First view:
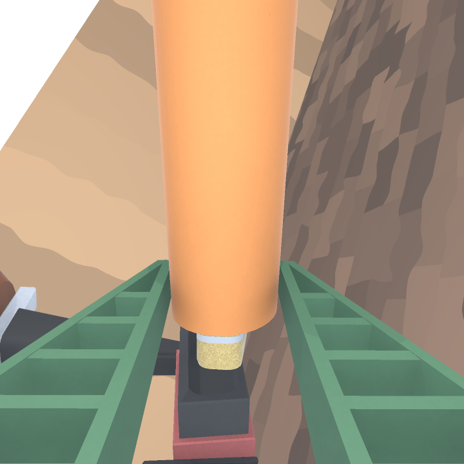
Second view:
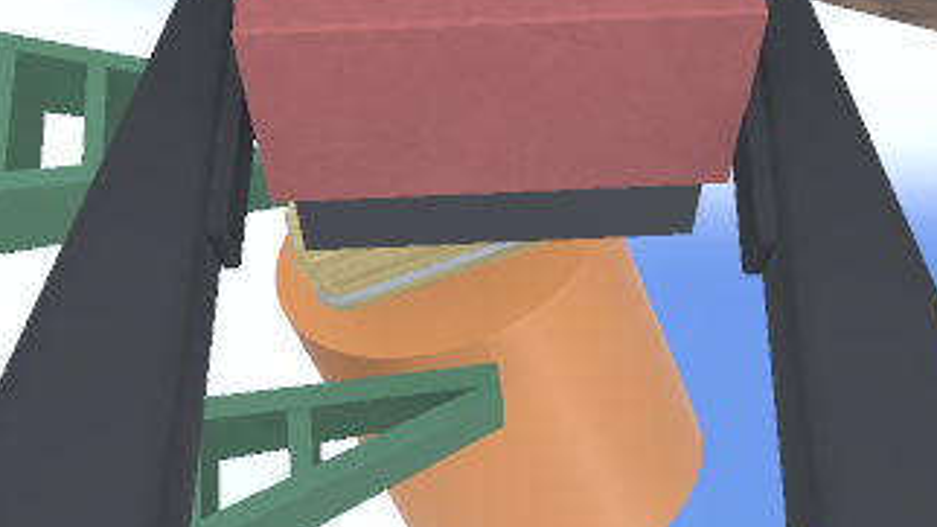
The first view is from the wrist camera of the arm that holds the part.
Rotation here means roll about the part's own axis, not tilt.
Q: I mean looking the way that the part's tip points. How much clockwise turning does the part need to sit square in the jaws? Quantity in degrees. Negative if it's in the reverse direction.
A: -7
